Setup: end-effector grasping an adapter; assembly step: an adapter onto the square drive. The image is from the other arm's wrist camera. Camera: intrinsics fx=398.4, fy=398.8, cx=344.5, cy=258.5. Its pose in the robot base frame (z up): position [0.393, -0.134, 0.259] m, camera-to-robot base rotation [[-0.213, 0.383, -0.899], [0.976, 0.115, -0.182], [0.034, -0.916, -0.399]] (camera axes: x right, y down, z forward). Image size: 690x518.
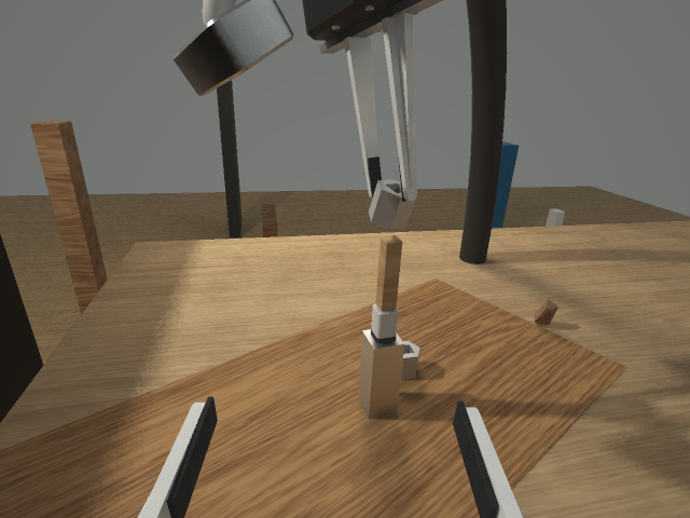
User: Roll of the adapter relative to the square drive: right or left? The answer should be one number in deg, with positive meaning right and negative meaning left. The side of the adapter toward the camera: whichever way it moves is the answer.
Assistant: 19

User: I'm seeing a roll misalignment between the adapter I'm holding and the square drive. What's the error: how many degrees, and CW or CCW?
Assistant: 19° CCW

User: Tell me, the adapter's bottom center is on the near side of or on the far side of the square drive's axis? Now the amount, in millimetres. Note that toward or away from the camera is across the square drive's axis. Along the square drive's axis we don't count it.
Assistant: Can't tell exactly from this view: probably between 1 mm to the far side and 12 mm to the far side. A closer look or another angle would help.

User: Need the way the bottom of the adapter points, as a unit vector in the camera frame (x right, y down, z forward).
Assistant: [-0.23, 0.81, 0.54]

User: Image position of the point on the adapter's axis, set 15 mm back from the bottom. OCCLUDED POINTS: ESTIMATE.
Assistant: [392, 201]

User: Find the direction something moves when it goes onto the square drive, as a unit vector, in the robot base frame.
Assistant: [0.00, 0.00, -1.00]

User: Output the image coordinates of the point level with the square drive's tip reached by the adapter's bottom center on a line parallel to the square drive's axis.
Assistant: [385, 235]

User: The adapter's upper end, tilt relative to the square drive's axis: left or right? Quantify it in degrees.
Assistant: 13° right

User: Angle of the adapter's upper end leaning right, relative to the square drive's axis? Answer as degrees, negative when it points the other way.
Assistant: 13

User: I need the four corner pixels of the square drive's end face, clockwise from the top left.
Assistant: [382, 236], [395, 235], [401, 240], [387, 241]

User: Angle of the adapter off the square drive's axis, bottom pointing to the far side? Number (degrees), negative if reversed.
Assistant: 8

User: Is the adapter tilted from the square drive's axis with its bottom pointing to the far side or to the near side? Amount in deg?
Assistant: 8° to the far side

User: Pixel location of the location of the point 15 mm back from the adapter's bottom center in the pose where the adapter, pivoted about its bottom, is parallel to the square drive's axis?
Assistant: [388, 200]

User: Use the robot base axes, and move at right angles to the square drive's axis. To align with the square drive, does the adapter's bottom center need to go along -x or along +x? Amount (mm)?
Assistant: Hard to tell from this view: somewhere between 5 mm -x and 5 mm +x. A closer look or another angle would help.

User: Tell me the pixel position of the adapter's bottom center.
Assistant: [386, 220]

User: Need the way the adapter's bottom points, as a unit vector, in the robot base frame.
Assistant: [-0.12, -0.23, -0.96]

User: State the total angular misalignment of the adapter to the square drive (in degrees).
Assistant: 15
